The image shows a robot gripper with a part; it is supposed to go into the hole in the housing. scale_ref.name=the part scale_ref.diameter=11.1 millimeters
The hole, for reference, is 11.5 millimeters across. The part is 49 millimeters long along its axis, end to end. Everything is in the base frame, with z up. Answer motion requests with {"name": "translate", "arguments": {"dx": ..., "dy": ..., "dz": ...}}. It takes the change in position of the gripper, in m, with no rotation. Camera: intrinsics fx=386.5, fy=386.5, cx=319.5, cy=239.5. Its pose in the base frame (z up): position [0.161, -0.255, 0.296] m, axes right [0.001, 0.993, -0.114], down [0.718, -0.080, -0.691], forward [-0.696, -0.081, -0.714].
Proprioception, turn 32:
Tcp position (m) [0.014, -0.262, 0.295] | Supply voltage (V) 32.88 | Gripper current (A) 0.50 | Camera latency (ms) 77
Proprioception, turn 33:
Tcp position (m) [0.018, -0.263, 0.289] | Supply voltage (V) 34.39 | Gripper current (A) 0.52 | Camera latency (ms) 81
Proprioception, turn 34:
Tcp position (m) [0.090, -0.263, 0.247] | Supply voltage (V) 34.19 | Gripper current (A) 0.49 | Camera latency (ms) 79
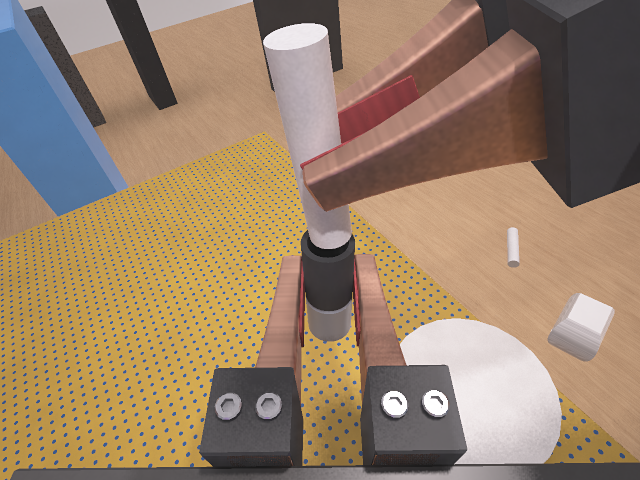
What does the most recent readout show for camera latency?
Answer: 79 ms
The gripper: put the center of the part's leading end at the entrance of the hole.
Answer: {"name": "translate", "arguments": {"dx": -0.001, "dy": -0.001, "dz": -0.005}}
